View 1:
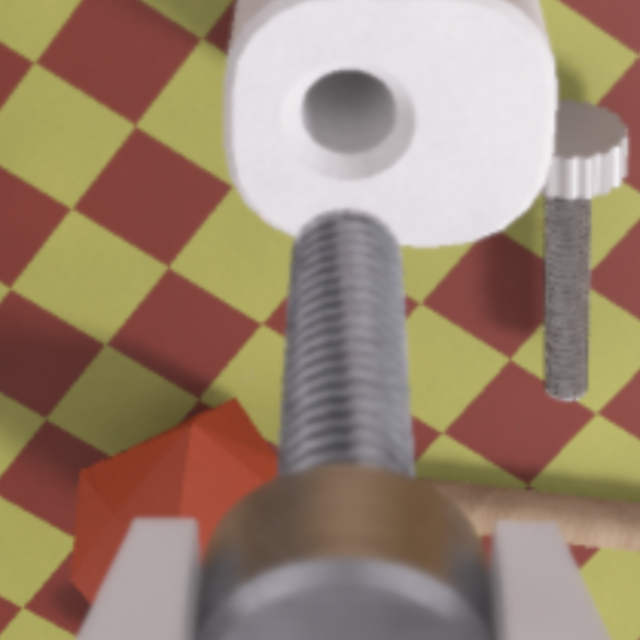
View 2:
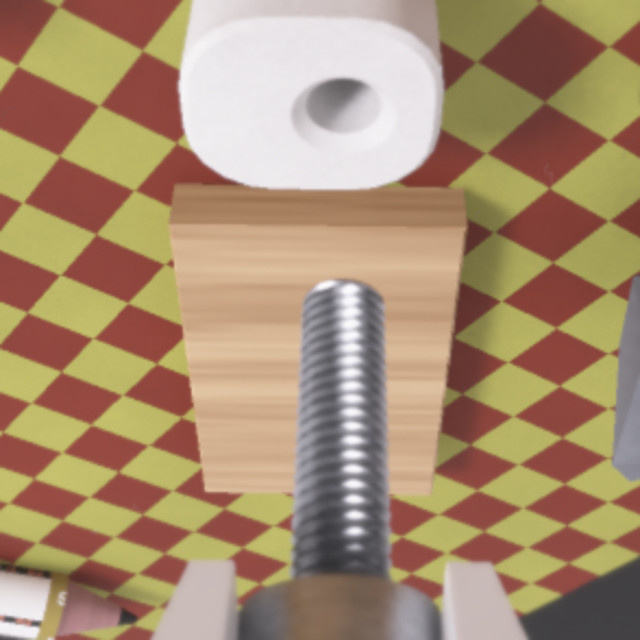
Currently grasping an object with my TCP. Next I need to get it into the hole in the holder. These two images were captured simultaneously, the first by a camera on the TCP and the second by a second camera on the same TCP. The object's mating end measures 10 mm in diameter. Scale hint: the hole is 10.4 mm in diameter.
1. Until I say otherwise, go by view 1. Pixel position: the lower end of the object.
[346, 254]
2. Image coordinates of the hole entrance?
[348, 121]
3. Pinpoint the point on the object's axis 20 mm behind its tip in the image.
[345, 409]
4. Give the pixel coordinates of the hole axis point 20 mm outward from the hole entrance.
[347, 229]
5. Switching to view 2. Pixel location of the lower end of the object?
[343, 302]
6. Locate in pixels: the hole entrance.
[343, 116]
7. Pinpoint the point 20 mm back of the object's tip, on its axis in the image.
[341, 457]
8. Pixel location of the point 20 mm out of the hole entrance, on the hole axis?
[342, 228]
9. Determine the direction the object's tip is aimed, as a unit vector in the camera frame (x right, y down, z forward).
[0.01, -0.66, 0.75]
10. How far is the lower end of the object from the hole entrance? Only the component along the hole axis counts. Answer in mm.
28.7 mm
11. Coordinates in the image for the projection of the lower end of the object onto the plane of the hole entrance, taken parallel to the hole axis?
[344, 133]
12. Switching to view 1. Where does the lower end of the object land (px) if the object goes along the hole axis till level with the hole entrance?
[347, 94]
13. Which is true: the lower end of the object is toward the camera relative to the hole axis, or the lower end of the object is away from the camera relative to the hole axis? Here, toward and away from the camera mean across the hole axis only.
Toward
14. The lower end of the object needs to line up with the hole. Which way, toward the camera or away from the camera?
Away
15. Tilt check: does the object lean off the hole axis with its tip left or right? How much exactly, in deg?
0°
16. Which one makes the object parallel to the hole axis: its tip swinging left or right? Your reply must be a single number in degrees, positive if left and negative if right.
0
